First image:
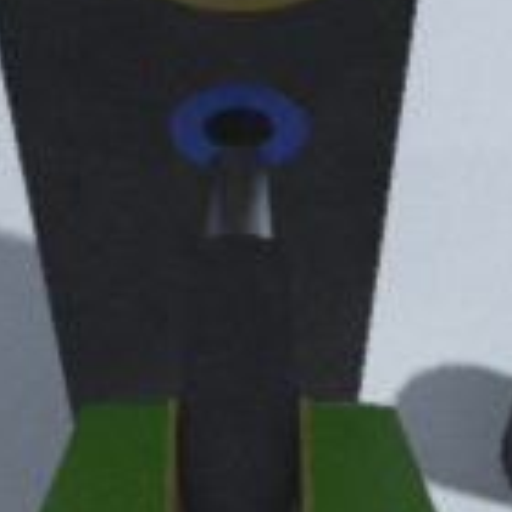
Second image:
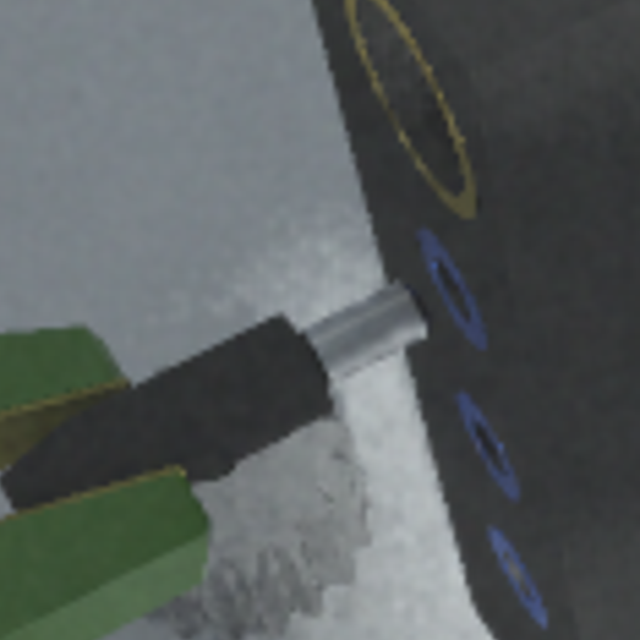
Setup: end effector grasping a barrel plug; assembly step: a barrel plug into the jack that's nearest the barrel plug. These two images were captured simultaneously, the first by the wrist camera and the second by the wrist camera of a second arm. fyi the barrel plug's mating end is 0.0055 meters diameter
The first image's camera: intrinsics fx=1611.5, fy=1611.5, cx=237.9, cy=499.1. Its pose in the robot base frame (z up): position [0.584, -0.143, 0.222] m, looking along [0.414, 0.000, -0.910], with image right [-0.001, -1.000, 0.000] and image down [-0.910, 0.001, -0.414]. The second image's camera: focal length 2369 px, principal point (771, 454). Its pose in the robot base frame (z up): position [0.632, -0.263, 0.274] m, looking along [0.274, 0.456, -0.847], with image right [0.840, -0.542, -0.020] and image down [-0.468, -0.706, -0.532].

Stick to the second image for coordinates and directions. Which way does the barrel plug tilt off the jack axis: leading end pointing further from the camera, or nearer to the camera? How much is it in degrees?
0°
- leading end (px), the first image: (238, 157)
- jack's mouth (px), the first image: (238, 129)
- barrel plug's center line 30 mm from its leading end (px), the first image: (238, 469)
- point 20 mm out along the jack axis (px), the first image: (238, 326)
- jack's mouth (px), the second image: (453, 289)
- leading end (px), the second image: (419, 304)
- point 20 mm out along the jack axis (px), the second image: (247, 395)
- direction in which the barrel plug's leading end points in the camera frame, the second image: [0.84, -0.47, 0.27]
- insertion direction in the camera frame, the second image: [0.84, -0.47, 0.27]
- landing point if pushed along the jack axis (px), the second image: (452, 288)
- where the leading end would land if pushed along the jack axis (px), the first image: (238, 127)
